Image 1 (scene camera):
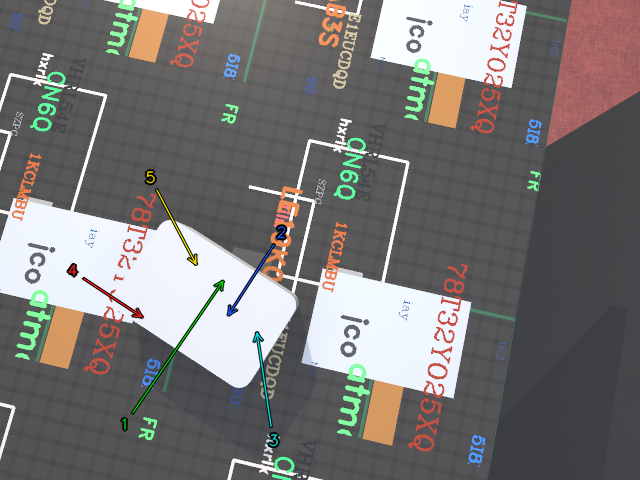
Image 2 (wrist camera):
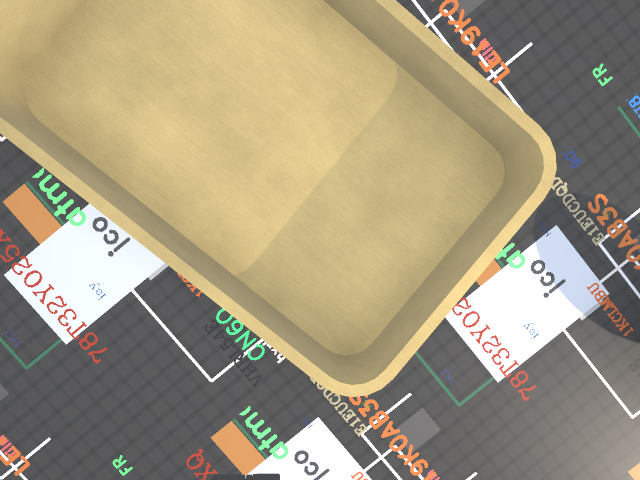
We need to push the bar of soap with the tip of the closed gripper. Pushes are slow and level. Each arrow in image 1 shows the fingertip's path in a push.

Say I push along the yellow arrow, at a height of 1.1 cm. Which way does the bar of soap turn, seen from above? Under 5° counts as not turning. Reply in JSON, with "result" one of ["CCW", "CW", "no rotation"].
{"result": "no rotation"}
